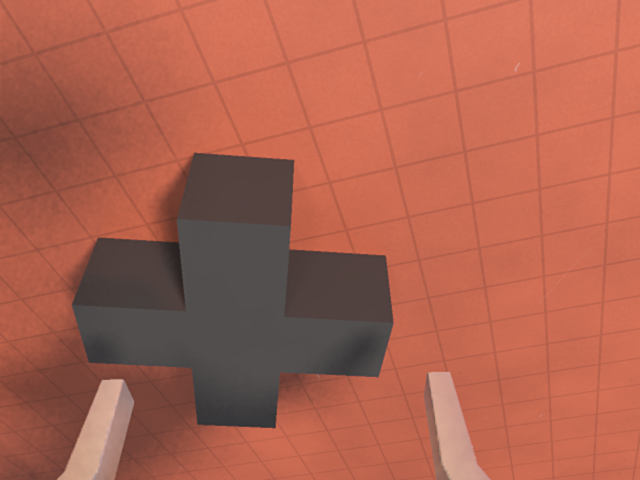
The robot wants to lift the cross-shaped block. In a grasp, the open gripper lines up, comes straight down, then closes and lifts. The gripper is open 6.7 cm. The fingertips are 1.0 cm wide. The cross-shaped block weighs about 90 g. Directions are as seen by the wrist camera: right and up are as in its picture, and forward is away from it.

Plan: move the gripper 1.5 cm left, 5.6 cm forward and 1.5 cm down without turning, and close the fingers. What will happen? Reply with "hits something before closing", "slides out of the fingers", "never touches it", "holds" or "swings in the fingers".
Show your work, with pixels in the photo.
Open fingertips: [138, 393] and [347, 388]
Their height above the table: 2.2 cm
Way in: clear.
The fingers overlap it by 0.4 cm from their tips.
Width at the pads: 2.6 cm
Once gripped, the pads press on it about 5° from head-on.
Weight: about 90 g
Center of mass: [240, 308], 3.1 cm horizontally from the middle of where it's gripped
The pads can hold that.
Answer: holds
